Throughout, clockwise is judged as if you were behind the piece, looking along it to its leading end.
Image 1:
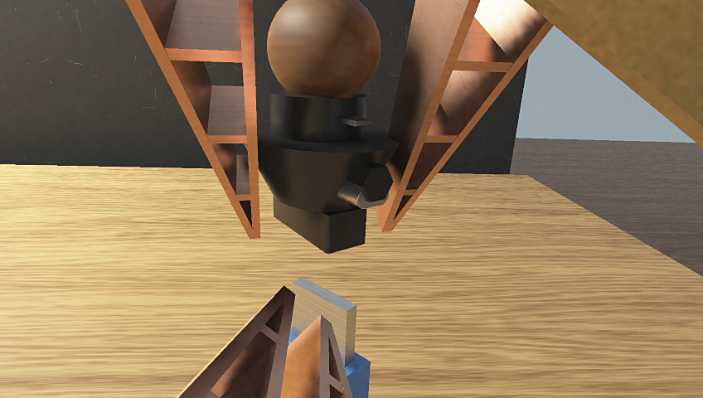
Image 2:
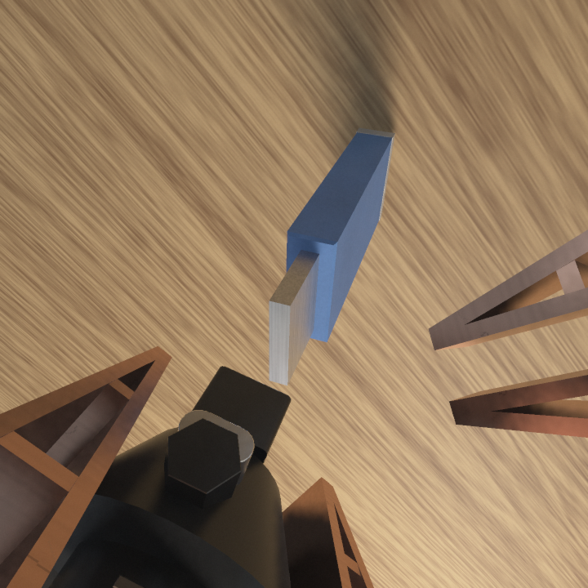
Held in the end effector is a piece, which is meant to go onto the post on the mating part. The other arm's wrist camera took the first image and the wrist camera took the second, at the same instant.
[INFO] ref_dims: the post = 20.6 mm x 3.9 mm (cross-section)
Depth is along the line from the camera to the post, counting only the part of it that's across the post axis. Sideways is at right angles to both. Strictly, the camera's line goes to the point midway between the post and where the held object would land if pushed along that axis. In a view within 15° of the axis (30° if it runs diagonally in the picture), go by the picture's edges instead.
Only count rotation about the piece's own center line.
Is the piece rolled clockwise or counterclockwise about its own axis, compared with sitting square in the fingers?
counterclockwise
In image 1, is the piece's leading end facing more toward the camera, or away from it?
away
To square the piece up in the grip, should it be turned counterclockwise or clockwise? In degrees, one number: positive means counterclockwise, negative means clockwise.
-24
